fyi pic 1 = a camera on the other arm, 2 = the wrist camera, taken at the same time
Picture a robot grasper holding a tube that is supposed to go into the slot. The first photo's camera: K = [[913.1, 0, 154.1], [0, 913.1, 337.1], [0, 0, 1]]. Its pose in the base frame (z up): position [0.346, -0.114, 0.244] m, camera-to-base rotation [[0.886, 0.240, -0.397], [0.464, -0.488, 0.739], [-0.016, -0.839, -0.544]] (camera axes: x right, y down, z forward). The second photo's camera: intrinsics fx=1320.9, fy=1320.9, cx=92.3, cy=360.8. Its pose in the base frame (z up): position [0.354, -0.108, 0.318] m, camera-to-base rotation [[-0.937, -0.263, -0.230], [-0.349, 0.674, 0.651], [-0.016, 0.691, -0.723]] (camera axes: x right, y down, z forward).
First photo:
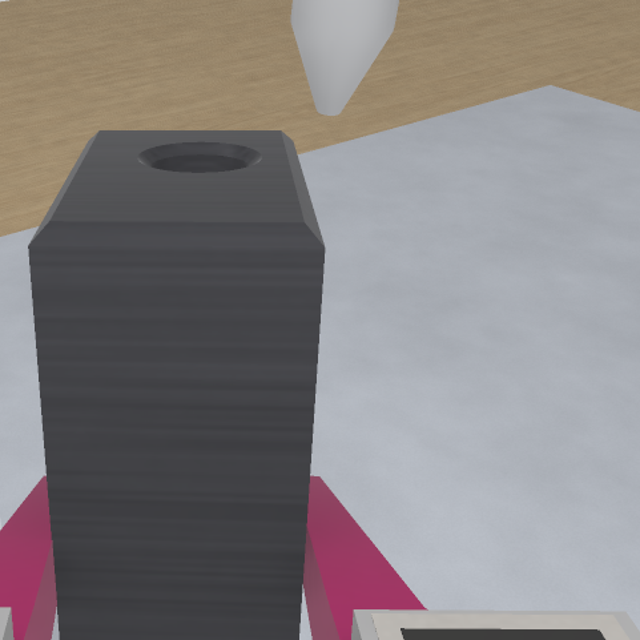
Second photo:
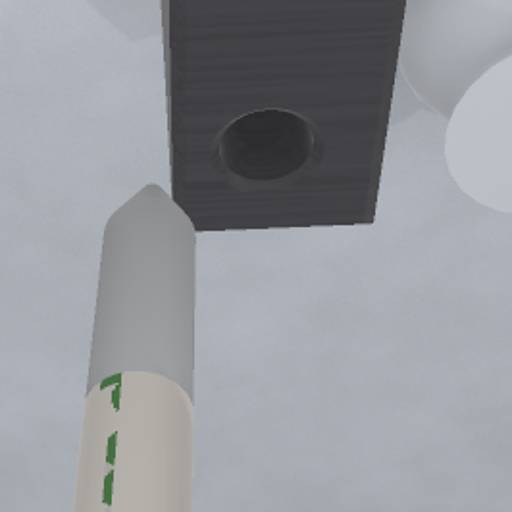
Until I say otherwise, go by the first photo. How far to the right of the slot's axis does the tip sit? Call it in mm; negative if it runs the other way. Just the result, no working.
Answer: 10.9
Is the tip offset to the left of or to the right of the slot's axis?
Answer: Right
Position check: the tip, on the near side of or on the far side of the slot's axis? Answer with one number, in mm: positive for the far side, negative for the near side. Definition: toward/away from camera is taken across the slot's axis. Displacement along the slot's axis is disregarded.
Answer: 1.5
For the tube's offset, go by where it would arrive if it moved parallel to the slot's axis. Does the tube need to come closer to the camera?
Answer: Yes.
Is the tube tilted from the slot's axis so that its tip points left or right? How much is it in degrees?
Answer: 4° left
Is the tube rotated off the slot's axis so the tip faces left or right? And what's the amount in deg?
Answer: 4° left
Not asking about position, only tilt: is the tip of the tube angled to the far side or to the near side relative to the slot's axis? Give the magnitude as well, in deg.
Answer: 12° to the far side
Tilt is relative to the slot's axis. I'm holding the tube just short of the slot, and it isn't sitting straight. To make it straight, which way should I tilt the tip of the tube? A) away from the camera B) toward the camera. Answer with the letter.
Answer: B
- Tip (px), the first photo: (328, 110)
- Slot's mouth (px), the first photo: (199, 156)
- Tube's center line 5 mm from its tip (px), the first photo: (337, 53)
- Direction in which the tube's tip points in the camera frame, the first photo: [-0.03, 0.79, 0.61]
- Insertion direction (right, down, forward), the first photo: [0.02, 0.90, 0.43]
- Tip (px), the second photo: (152, 193)
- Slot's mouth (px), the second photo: (267, 152)
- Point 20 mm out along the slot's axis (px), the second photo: (286, 313)
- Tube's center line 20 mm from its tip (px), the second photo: (144, 324)
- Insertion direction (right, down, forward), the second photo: [0.00, -0.78, 0.62]
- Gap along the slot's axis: 3.7 mm
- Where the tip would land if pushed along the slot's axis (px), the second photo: (151, 166)
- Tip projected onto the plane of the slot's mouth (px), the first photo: (325, 153)
